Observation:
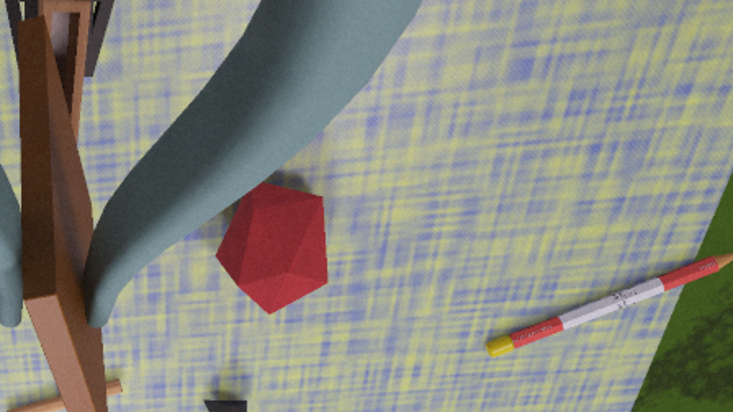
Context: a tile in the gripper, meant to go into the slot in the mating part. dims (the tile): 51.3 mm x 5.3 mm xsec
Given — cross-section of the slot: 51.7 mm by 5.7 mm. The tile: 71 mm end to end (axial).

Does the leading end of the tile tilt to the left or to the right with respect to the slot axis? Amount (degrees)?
Left, 1 deg
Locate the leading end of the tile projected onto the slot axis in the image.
(59, 144)
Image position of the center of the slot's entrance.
(58, 116)
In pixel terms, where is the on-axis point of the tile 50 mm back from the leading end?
(68, 298)
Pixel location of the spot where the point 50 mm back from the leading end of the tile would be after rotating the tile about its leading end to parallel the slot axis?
(64, 299)
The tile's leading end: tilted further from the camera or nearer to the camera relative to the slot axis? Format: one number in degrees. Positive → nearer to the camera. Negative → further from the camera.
0
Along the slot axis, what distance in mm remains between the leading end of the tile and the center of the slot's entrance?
9.7 mm
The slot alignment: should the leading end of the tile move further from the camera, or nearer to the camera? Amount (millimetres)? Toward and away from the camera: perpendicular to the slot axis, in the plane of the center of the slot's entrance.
Further, 6.1 mm
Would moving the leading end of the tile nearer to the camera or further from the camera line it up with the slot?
Further
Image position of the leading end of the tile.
(58, 122)
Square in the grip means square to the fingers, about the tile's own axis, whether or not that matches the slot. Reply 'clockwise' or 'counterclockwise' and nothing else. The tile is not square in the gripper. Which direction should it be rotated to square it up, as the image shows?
clockwise
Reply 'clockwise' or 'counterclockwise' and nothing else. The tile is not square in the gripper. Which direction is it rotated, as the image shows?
counterclockwise
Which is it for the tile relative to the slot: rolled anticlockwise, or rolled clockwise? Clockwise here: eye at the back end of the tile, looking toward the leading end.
Anticlockwise
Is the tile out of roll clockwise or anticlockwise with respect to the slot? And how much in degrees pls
Anticlockwise, 16 deg
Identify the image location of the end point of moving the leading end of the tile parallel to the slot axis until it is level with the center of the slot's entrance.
(57, 93)
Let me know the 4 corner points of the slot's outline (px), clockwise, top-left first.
(52, 11), (80, 12), (64, 199), (41, 199)
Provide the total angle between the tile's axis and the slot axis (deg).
1 deg
